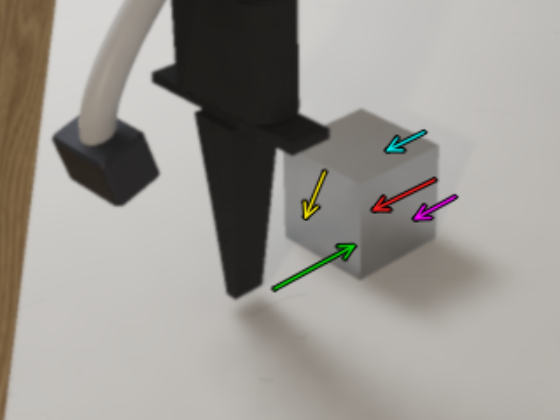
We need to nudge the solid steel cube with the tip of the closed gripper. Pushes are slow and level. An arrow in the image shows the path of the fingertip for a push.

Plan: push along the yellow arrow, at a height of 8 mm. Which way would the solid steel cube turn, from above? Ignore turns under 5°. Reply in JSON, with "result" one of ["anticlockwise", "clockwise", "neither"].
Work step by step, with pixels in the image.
The push goes from (324, 171) to (305, 217).
In the image, it goes mostly down.
The center of mass is at (360, 191). Projected to the push's height, it's at (360, 223).
The push's line passes left of the center of mass.
Pushing down, left of the center of mass, turns it counterclockwise.
Answer: {"result": "anticlockwise"}
